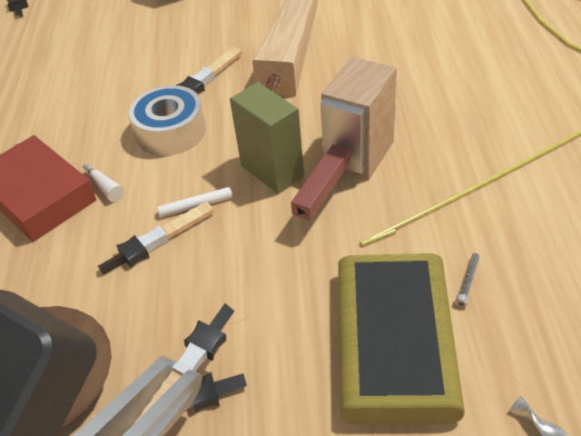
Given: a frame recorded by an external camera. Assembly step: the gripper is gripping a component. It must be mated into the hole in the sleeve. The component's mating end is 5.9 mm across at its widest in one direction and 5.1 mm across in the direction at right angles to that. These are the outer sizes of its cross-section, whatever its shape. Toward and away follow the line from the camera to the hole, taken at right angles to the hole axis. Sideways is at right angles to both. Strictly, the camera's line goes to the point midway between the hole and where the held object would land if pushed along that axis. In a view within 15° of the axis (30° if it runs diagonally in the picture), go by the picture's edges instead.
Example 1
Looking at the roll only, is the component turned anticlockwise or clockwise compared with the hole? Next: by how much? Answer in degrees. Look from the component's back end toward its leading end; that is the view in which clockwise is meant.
Unclear from this view: probably between 21° clockwise and 14° anticlockwise. I'd look again from closer, or from another side.
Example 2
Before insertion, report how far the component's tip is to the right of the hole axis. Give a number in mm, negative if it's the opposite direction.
-1.8
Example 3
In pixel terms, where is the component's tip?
(228, 307)
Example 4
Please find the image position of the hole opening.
(300, 211)
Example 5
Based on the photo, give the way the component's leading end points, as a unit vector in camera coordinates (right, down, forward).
[0.47, -0.67, 0.57]
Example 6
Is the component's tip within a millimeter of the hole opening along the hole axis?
No
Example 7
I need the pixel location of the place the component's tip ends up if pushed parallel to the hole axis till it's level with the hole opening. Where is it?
(299, 206)
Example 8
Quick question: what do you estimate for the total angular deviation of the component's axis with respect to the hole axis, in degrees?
0
